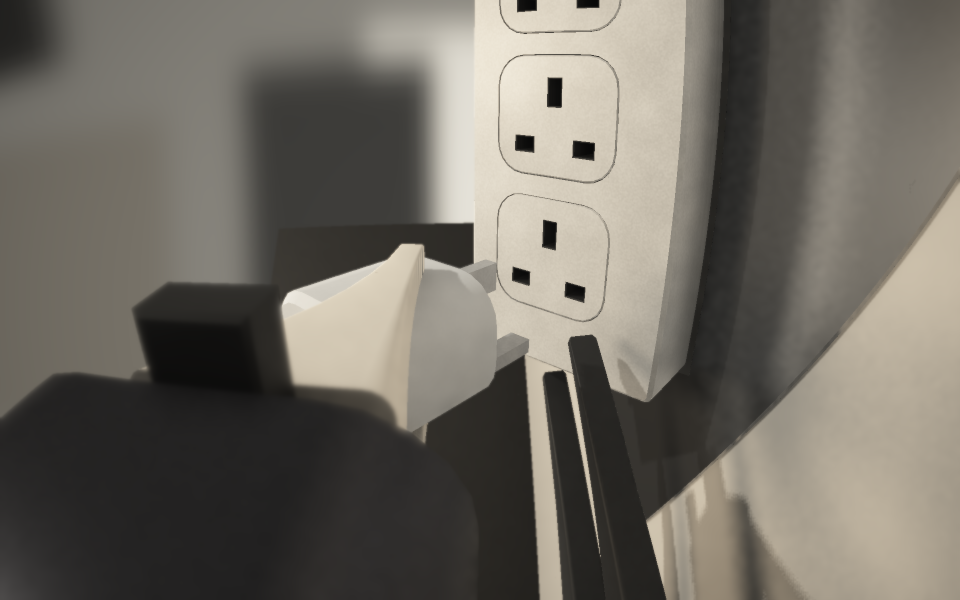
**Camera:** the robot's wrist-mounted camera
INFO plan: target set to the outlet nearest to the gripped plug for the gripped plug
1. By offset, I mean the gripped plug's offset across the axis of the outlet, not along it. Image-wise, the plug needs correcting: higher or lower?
Higher
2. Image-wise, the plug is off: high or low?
Low
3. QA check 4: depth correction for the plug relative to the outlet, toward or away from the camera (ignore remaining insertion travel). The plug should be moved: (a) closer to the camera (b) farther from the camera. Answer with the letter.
b
